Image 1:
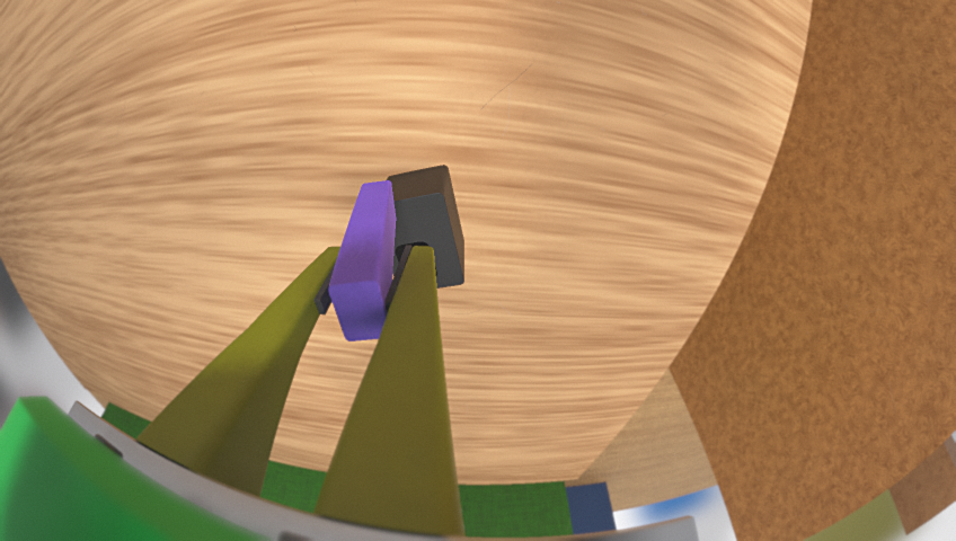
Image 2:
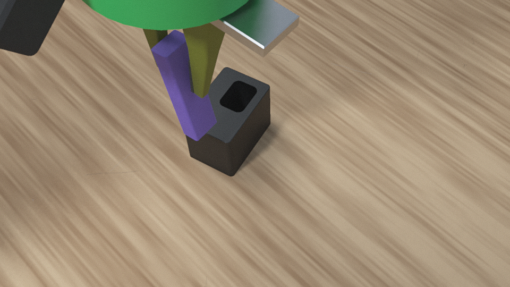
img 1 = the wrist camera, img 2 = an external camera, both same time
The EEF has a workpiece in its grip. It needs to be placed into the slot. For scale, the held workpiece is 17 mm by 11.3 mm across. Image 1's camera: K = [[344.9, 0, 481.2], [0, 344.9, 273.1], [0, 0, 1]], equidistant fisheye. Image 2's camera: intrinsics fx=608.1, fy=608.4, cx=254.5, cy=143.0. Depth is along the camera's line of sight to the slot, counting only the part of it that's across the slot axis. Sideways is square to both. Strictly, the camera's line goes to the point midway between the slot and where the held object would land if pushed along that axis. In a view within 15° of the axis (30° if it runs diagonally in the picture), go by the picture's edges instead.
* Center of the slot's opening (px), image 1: [416, 263]
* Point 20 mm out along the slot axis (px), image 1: [411, 289]
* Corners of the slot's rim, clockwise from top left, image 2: [236, 78], [259, 88], [240, 114], [216, 103]
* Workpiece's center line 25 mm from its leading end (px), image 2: [189, 97]
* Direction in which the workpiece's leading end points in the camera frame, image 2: [0.16, 0.62, 0.77]
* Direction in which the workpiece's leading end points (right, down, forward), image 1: [-0.18, -0.56, 0.80]
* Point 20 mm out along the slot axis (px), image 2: [236, 74]
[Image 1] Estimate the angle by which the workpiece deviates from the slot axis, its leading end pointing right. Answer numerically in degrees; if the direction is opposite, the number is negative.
-7.2
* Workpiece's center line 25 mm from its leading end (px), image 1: [373, 233]
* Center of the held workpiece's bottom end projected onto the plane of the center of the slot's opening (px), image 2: [203, 145]
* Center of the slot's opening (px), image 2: [238, 96]
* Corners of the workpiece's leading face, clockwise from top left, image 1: [361, 183], [391, 179], [396, 220], [368, 224]
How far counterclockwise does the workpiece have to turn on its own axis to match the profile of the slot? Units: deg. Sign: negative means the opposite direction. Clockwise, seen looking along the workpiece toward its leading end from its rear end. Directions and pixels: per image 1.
9.0
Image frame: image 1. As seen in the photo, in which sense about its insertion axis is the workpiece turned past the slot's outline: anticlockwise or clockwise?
clockwise
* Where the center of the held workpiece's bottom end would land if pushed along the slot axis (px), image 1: [388, 184]
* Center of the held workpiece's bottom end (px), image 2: [200, 127]
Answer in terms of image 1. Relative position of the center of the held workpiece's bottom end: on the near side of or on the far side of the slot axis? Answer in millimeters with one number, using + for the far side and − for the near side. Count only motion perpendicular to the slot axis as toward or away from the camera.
-34.3
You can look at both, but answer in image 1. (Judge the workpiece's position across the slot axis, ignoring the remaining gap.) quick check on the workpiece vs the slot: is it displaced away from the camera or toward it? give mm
toward the camera, 34.3 mm
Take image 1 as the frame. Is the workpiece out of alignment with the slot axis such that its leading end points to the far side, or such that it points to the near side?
Far side
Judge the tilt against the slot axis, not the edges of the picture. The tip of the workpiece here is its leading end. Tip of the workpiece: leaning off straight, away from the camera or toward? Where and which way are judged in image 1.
Away
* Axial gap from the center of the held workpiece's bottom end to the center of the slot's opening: 18.2 mm
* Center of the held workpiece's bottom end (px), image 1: [379, 202]
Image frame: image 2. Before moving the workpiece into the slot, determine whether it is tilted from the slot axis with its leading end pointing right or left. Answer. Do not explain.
Right
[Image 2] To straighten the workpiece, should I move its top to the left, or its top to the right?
Top to the right
